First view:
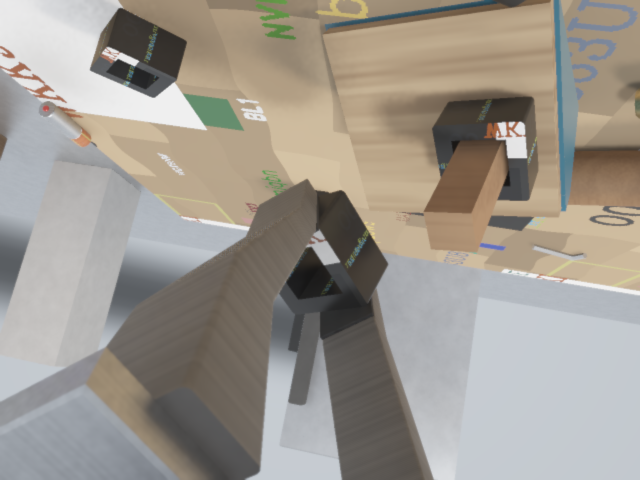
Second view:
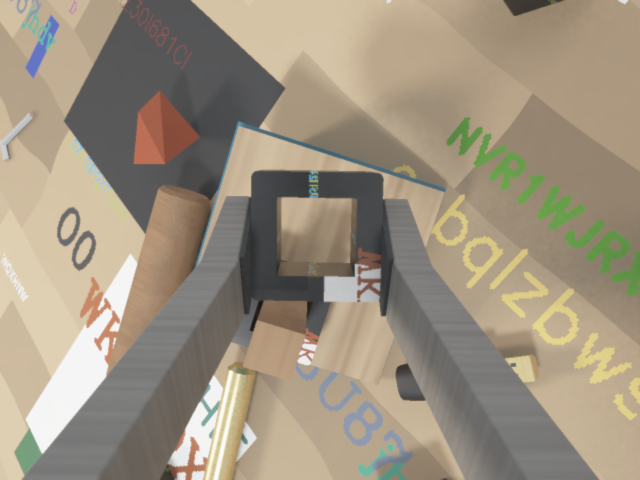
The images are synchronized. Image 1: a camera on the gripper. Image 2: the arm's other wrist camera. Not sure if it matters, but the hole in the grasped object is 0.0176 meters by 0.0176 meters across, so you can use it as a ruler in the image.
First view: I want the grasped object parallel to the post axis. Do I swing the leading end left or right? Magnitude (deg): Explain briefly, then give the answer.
Leading end at [329, 236]
10 mm back along its center line: [316, 257]
If it were straight, that would be at [316, 257]
The difference has a component of 0.0 px left
At about 3.34 px/mm, that's 0.0 / 3.34 = 0.0 mm
Its tail end leans asin(0.0 / 10) = 0° that way
Final answer: 0°

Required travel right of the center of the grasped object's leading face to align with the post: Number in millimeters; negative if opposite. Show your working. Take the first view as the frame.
Leading end at [329, 236], post at [450, 232]
Gap along the axis ≈ 6.1 mm
Pushed straight on, it lands at [337, 225]
Its miss has a component of 101.0 px left
Scale that way ≈ 3.34 px/mm
Offset = 101.0 / 3.34 = 30.2 mm
Final answer: 30.2

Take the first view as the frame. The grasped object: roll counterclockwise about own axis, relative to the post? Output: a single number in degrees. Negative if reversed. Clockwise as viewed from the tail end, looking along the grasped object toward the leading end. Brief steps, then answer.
Across its leading end, its midline runs from [305, 199] to [352, 272]
Matched to the post, that would run from [317, 198] to [341, 272]
So it's rolled about 17° counterclockwise
Final answer: 17

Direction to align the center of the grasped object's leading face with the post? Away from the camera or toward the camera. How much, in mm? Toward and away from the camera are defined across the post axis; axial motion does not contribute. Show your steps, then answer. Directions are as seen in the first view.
The first view: leading end at [329, 236], post at [450, 232]
The second view: leading end at [316, 228], post at [274, 350]
Let g be the gap along the axis, d the offset away from the first view's camera, and s the offset to the right in the first view
s ≈ -30.3 mm
In the first view it looks 15.8 mm out along the axis: 0.66 g + 0.74 d + 0.1 s = 15.8
In the second view it looks -32.0 mm out along the axis: 0.33 g - 0.6 d + 0.72 s = -32.0
Solving: g = 5.9 mm, d = 20.2 mm
Final answer: toward, 20.2 mm

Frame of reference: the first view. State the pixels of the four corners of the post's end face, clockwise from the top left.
[423, 211], [471, 213], [477, 252], [430, 249]

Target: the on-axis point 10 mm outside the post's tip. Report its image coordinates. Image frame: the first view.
[440, 254]

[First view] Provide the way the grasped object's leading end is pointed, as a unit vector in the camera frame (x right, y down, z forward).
[0.42, -0.61, 0.67]

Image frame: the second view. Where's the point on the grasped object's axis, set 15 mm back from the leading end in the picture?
[316, 235]

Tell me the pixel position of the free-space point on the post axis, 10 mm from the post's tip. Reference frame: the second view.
[271, 364]

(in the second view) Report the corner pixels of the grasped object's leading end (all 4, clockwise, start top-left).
[258, 169], [375, 171], [371, 285], [258, 283]

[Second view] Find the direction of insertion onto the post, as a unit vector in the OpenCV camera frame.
[-0.01, -0.14, 0.99]

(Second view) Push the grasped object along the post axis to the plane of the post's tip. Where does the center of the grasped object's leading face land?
[316, 225]

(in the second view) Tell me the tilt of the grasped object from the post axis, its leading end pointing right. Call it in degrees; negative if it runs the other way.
0
